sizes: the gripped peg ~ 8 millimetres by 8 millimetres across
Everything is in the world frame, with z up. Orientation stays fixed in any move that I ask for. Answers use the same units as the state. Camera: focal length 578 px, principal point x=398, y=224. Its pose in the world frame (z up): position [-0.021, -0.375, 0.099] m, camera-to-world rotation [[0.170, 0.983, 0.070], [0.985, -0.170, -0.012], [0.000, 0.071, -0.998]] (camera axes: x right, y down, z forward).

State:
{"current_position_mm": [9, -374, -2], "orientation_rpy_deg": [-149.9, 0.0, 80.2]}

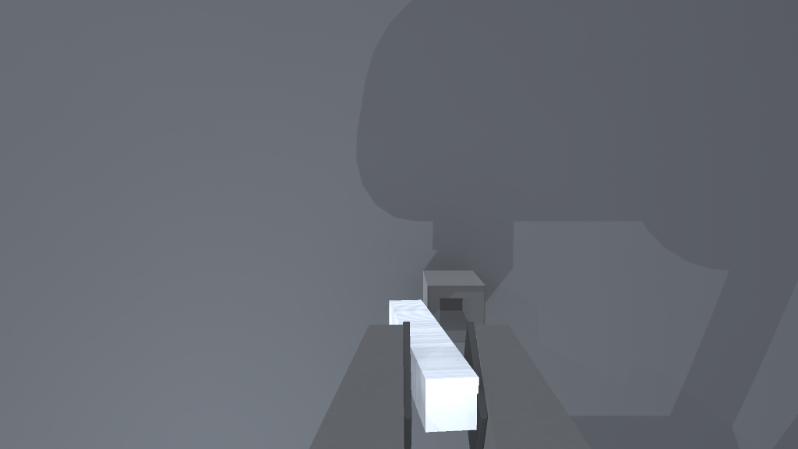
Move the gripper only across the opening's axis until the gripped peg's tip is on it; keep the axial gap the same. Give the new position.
[11, -361, -2]
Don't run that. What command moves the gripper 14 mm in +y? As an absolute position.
[9, -360, -2]
